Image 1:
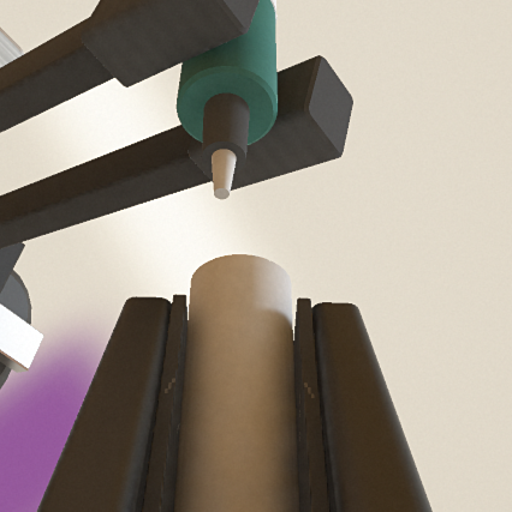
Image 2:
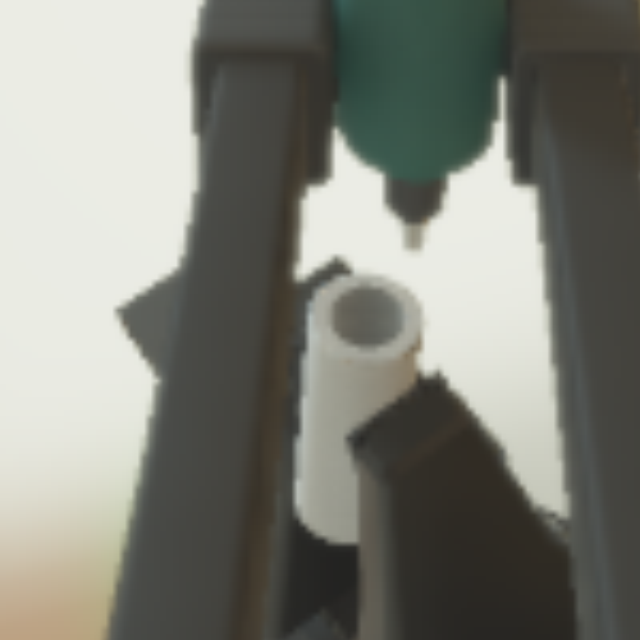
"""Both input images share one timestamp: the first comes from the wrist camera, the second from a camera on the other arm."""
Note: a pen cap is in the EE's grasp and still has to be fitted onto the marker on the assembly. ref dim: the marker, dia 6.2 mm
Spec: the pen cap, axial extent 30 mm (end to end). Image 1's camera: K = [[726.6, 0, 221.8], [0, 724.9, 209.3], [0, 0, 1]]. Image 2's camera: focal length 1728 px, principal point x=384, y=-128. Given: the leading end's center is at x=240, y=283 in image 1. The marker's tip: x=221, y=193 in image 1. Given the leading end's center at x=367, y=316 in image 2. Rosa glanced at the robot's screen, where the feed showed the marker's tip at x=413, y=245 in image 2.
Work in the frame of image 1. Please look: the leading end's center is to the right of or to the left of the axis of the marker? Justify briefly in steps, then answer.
Leading end at x=240, y=283, marker at x=221, y=193
Gap along the axis ≈ 10.9 mm
Pushed straight on, it lands at x=242, y=214
Its miss has a component of 22.0 px to the right
Scale that way ≈ 8.32 px/mm
Offset = 22.0 / 8.32 = 2.6 mm
Final answer: right

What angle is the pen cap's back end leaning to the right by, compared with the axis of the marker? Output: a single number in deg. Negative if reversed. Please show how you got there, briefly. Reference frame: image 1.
Leading end at x=240, y=283
20 mm back along its center line: x=237, y=458
If it were straight, that would be at x=235, y=451
The difference has a component of 2.3 px to the right
At about 10.87 px/mm, that's 2.3 / 10.87 = 0.2 mm
Its back end leans asin(0.2 / 20) = 1° that way, so its leading end points to the left
Final answer: 1

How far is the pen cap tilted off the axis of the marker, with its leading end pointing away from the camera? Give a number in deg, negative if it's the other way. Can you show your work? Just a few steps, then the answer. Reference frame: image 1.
If it were straight, the pen cap would be seen about 50° from end-on
It's seen about 54° from end-on
Its back end leans 54 - 50 = 4° further from the camera, so its leading end points nearer to the camera
Final answer: -4

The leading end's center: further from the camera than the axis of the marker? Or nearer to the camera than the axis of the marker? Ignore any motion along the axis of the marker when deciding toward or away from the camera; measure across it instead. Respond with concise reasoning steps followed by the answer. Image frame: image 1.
Image 1: leading end at x=240, y=283, marker at x=221, y=193
Image 2: leading end at x=367, y=316, marker at x=413, y=245
Let g be the gap along the axis, d the offset away from image 1's camera, and s the offset to the right in image 1
s ≈ 2.6 mm
In image 1 it looks 9.8 mm out along the axis: 0.68 g + 0.73 d - 0.02 s = 9.8
In image 2 it looks -4.2 mm across the axis (right is positive): -0.78 d - 0.62 s = -4.2
Solving: g = 10.9 mm, d = 3.3 mm
Final answer: further
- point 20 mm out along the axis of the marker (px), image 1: x=213, y=331
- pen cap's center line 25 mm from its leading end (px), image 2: x=350, y=469
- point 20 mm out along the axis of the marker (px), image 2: x=408, y=374
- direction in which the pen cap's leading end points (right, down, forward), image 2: [0.08, -0.80, -0.60]
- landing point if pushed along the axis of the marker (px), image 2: x=367, y=243

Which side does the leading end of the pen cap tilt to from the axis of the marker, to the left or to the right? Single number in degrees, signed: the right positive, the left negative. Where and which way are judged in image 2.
4

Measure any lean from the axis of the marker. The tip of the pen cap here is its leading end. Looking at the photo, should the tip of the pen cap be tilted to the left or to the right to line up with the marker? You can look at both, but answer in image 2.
To the left.

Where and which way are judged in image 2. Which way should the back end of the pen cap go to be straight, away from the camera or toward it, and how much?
Away from the camera, 2 degrees.

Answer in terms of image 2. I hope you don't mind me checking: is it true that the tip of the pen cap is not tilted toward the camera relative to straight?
Yes
